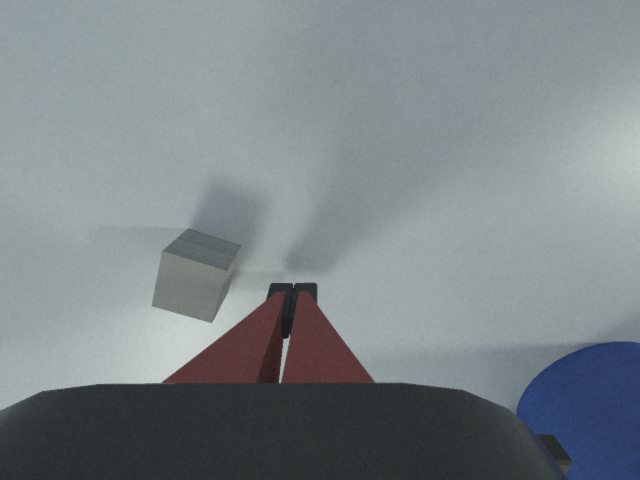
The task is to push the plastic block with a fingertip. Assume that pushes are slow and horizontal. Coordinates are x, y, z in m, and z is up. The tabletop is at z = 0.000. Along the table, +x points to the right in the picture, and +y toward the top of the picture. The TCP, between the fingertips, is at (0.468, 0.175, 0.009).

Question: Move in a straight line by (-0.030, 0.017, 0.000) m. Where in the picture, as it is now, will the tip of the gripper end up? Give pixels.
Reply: (213, 253)

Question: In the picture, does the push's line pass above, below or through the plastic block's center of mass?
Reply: Above it

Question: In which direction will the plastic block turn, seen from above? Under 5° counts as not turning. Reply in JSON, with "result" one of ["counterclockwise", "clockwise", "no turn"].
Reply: {"result": "counterclockwise"}

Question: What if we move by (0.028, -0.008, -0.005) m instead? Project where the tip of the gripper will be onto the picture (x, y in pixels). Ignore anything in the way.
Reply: (361, 301)
